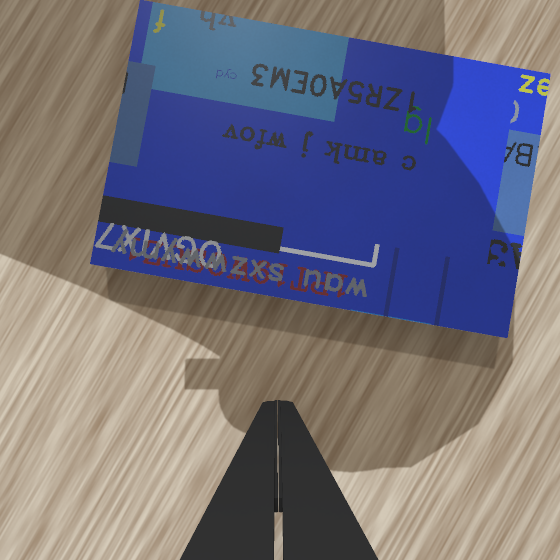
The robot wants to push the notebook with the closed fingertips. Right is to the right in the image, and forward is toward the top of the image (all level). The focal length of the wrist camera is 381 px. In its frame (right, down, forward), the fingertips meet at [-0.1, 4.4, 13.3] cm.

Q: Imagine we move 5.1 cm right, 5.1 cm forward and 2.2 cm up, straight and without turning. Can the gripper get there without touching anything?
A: Yes

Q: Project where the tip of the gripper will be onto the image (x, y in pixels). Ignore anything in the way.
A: [450, 253]

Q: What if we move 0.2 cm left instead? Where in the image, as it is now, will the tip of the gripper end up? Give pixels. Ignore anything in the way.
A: [271, 405]
